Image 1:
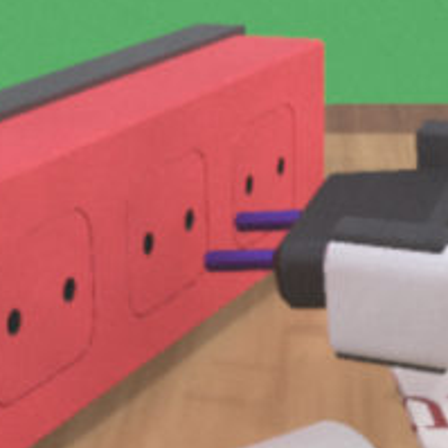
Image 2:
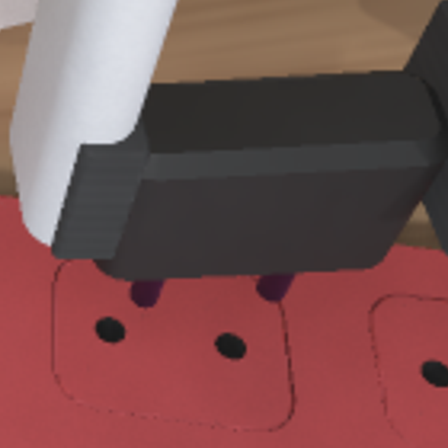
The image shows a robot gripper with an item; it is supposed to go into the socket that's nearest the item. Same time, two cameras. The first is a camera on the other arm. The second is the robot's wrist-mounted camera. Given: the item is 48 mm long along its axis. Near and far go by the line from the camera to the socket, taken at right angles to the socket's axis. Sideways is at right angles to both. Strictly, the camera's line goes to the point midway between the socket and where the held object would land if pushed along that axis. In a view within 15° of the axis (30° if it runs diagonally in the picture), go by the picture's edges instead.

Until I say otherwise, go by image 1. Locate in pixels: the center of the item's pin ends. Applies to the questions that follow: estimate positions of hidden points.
[222, 241]

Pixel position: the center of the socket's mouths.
[169, 231]

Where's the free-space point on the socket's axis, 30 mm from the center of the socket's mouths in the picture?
[302, 247]

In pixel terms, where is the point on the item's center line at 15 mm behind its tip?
[292, 239]

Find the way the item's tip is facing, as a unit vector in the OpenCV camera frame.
[-0.90, 0.02, 0.44]

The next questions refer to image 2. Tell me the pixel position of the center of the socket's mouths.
[170, 338]

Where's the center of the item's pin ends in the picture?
[206, 293]

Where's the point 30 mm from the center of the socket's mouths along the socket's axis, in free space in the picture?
[220, 226]

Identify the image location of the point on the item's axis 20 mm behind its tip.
[234, 227]

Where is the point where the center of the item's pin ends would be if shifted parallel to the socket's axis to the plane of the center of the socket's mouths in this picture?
[184, 340]

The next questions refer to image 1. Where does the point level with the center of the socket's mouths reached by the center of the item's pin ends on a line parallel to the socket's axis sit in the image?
[164, 234]

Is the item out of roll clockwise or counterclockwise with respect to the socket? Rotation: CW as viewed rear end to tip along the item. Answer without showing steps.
Counterclockwise

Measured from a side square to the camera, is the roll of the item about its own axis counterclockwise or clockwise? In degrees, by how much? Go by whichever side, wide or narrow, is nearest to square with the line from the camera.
Counterclockwise, 24°

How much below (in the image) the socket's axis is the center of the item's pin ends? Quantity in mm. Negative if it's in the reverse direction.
+0.7

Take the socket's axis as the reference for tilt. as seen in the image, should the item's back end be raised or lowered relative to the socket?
it should be lowered.

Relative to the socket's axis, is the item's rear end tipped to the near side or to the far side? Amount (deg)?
Far side, 2°

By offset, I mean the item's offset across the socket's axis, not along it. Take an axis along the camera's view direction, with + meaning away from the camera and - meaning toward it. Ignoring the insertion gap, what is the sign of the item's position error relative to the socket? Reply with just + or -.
-

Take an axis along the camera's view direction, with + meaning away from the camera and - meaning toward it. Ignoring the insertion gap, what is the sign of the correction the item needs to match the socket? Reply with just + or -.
+
